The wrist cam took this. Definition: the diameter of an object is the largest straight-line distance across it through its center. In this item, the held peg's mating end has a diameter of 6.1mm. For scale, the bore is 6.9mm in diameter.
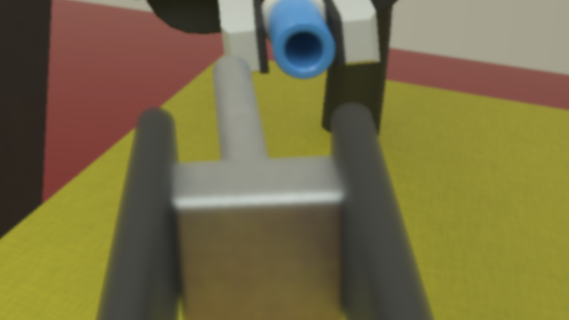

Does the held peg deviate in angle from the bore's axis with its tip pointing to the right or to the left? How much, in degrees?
3° left
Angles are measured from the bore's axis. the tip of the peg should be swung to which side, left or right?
right
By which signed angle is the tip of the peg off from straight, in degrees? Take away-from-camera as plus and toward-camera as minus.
-8°
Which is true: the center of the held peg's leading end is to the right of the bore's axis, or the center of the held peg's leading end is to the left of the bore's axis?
left
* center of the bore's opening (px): [303, 50]
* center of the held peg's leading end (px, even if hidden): [231, 70]
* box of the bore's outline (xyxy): [284, 32, 323, 69]
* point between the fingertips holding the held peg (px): [254, 173]
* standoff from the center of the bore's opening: 12.1 mm
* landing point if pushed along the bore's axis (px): [232, 49]
